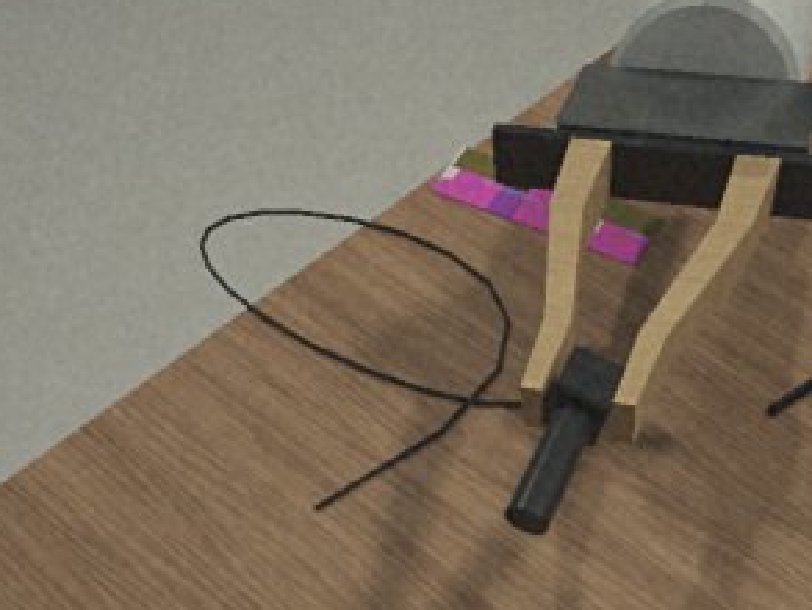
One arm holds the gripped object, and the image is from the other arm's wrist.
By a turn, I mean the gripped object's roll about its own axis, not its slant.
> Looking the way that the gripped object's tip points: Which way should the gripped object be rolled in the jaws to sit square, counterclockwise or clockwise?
clockwise
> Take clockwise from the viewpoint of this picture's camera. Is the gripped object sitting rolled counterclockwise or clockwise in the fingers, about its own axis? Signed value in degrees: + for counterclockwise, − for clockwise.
-18
